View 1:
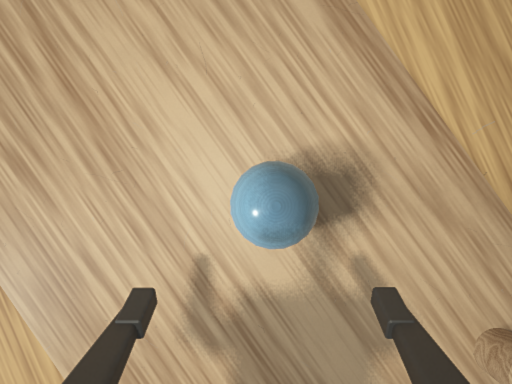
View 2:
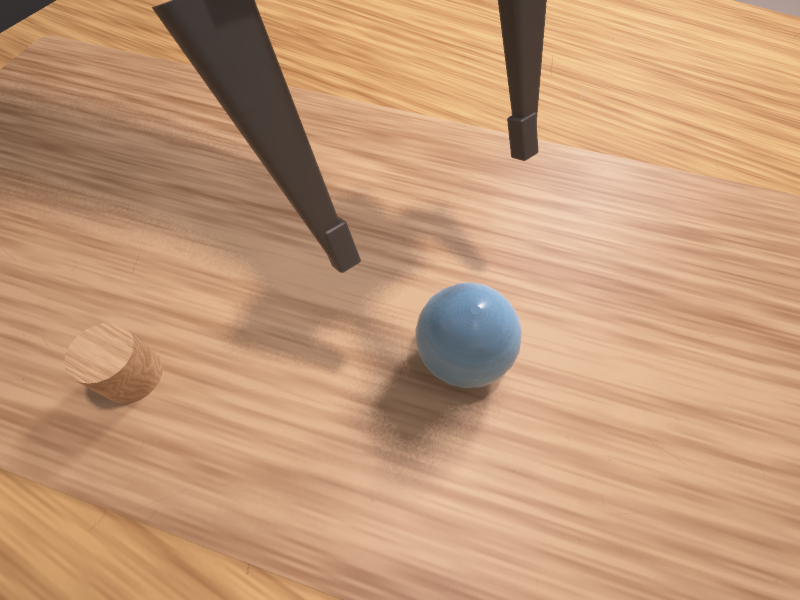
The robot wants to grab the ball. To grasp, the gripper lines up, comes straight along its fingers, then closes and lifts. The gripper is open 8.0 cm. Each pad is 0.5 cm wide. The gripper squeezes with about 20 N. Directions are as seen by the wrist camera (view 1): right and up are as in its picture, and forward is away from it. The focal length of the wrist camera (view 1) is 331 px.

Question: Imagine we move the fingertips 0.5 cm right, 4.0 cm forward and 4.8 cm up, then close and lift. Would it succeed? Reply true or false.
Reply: false

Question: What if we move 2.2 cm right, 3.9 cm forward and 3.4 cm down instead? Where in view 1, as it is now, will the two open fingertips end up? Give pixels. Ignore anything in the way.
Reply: (224, 339) and (387, 339)

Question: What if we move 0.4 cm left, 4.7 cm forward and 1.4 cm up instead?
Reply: (176, 240) and (331, 239)

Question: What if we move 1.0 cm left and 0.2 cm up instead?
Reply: (130, 289) and (344, 289)

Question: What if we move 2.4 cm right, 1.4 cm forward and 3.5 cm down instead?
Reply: (223, 367) and (416, 368)

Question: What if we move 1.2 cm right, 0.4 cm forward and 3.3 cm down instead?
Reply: (190, 376) and (398, 377)

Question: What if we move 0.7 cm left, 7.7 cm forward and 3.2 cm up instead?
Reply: (183, 203) and (315, 202)

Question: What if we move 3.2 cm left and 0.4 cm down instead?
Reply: (72, 307) and (285, 307)
